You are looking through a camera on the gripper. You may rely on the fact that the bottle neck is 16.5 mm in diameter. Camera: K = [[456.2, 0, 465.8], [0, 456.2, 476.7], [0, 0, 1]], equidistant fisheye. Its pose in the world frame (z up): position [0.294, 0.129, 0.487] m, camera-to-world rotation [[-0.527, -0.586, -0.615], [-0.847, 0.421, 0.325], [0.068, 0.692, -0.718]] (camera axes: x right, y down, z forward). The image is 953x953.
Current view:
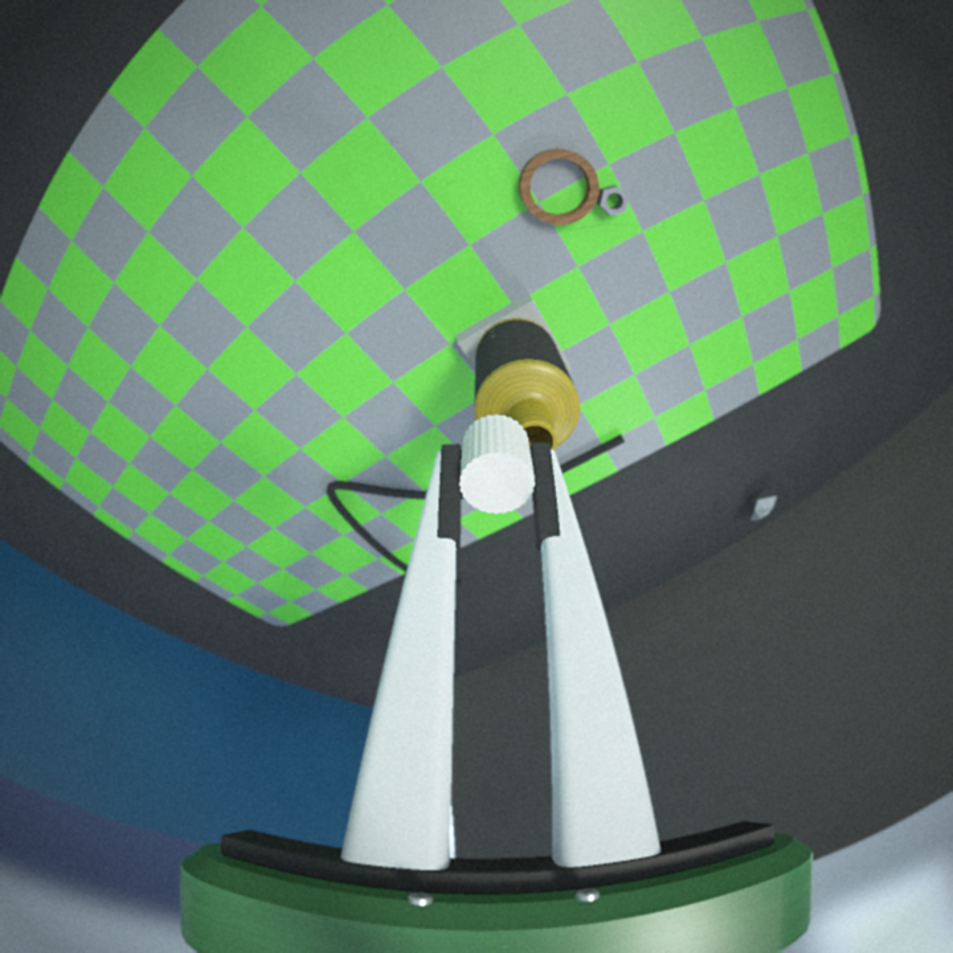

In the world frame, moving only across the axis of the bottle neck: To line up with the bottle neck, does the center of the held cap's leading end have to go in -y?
Yes

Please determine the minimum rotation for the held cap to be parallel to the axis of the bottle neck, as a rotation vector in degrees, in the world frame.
[0, -1, 0]

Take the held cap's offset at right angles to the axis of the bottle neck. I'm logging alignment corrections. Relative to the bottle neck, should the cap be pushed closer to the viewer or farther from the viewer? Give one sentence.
It should be pushed farther from the viewer.

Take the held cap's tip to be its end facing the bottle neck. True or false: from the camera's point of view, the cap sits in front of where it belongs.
True

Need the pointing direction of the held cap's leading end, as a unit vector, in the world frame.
[-0.19, 0.00, -0.98]

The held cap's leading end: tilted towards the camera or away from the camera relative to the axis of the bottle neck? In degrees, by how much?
1° away

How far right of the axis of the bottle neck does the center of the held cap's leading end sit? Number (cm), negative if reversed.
-1.30

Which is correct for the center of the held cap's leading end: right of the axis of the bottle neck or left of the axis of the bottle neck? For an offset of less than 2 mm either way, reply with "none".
Left

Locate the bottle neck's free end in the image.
x=533, y=442

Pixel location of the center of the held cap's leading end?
x=495, y=443

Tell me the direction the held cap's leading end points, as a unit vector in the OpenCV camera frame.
[0.03, -0.57, 0.82]

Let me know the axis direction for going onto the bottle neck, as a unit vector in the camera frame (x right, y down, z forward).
[0.02, -0.58, 0.81]

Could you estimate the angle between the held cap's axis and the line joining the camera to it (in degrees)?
31

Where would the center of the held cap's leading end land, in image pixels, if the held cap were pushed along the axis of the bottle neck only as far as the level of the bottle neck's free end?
x=495, y=440
